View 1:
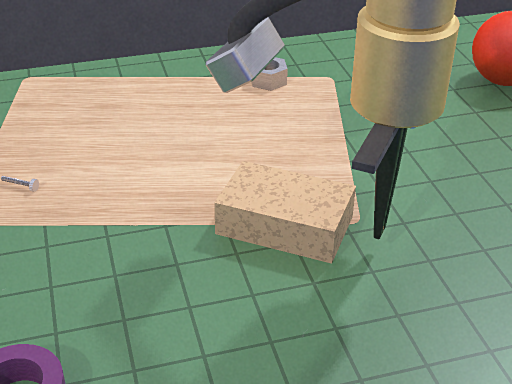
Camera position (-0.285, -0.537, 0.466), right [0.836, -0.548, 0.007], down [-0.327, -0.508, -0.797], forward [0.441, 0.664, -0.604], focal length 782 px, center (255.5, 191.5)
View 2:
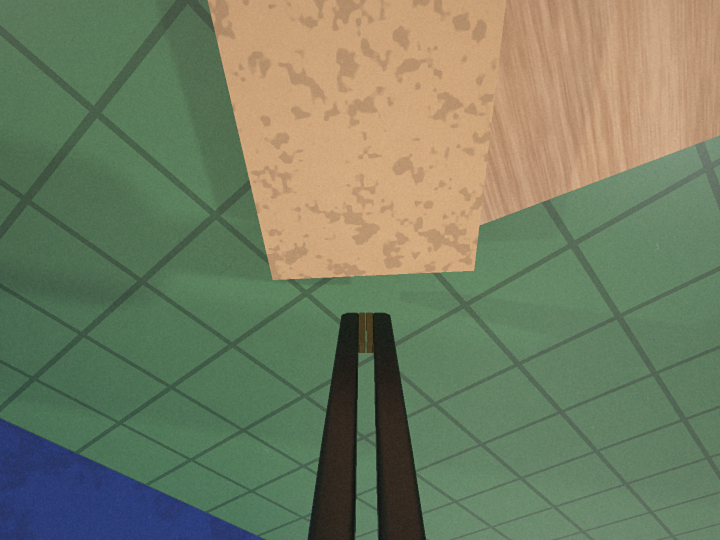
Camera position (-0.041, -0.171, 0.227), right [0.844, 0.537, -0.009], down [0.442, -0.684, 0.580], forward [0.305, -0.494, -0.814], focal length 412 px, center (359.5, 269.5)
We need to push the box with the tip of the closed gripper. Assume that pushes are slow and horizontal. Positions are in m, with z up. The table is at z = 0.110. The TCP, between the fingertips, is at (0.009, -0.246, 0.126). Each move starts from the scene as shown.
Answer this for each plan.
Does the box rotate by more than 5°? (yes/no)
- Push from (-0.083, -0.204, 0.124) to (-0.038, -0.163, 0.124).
yes
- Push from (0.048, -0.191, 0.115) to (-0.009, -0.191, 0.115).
yes
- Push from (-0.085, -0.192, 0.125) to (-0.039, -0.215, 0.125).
yes
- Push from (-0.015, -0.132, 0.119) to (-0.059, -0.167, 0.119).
yes
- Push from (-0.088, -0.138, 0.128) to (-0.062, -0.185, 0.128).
yes
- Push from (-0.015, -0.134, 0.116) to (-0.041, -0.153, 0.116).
yes
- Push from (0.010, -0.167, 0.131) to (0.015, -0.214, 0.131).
yes
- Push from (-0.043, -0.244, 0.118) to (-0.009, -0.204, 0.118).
yes
